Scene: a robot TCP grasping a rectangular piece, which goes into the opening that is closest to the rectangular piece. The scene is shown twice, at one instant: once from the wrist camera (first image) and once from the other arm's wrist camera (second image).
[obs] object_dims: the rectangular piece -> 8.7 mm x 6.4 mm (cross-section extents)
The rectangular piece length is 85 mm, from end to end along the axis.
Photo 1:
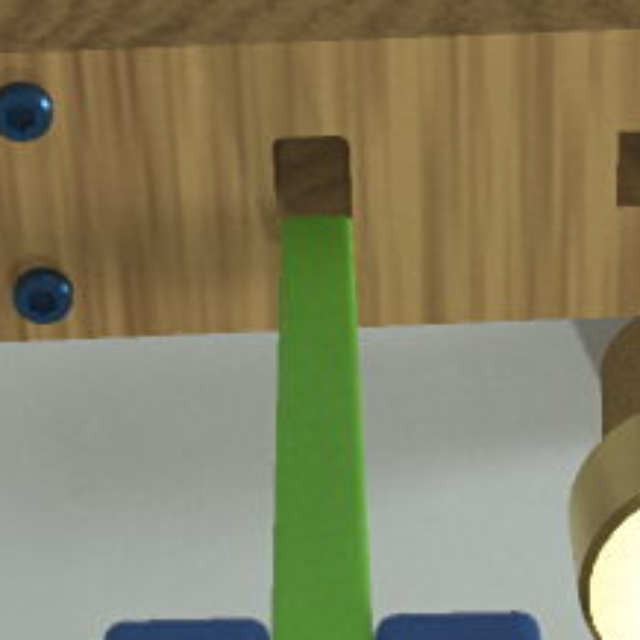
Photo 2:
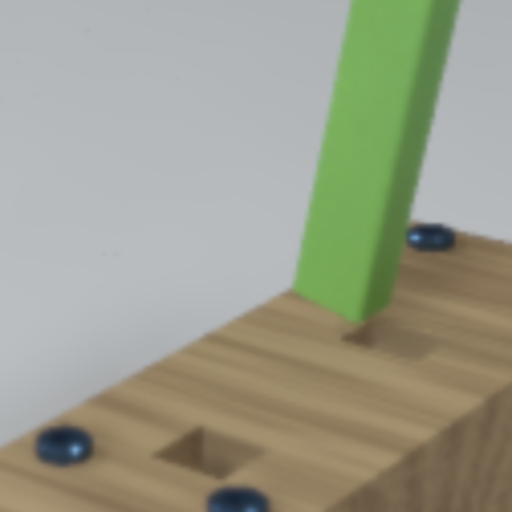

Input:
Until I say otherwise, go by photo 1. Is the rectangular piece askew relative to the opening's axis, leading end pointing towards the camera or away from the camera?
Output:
away
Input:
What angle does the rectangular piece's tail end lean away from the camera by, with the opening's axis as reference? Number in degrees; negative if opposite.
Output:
-12
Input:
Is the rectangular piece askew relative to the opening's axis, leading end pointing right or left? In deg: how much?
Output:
0 degrees
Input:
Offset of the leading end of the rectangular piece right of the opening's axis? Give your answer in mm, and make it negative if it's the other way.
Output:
0
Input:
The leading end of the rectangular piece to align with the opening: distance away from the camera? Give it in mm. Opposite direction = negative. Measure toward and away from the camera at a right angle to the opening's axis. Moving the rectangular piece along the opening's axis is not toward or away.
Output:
-6
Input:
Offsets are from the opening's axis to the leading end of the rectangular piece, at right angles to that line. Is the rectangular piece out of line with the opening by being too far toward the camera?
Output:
No
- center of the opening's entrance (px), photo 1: (311, 181)
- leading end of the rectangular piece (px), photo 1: (317, 260)
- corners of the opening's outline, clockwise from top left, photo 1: (270, 139), (348, 136), (351, 223), (275, 226)
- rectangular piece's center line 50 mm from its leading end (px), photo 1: (320, 536)
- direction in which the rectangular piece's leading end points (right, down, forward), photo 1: [-0.05, -0.30, 0.95]
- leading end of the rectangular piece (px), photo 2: (340, 298)
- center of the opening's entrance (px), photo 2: (395, 339)
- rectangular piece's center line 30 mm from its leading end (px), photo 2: (398, 33)
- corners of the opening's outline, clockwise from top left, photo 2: (337, 339), (374, 317), (452, 338), (416, 361)
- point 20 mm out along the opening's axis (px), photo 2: (400, 153)
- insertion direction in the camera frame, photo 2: [0.05, 0.93, 0.36]
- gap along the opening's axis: 3 mm
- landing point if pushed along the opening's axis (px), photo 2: (339, 324)
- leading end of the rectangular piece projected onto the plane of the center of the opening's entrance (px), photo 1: (316, 242)
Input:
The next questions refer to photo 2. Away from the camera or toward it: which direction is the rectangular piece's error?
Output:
Away from the camera.
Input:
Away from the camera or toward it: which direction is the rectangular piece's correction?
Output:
Toward the camera.
